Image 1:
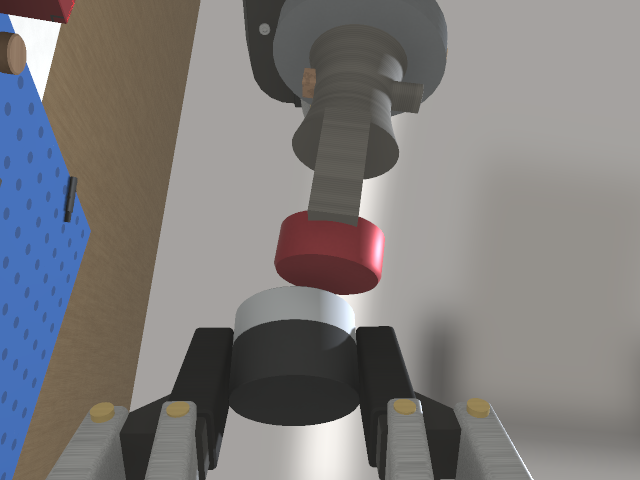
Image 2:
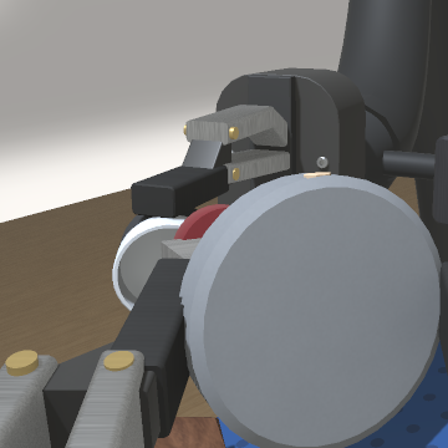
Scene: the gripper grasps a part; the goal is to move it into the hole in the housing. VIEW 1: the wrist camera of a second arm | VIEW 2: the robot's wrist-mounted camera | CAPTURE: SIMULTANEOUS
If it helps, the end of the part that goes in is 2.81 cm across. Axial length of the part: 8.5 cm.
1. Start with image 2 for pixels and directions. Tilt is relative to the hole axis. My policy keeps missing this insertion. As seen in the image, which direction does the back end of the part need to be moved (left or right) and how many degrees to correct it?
Left, 13 degrees

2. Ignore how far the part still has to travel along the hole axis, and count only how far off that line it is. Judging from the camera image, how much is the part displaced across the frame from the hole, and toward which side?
14.5 mm toward the right

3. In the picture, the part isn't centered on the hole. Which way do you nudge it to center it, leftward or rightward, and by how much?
Leftward, 14.5 mm

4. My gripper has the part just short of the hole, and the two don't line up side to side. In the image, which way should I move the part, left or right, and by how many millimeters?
Left, 14.5 mm

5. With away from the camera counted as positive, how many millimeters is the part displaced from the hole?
-8.7 mm

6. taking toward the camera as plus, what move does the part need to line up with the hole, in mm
-8.7 mm

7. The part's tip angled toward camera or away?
away
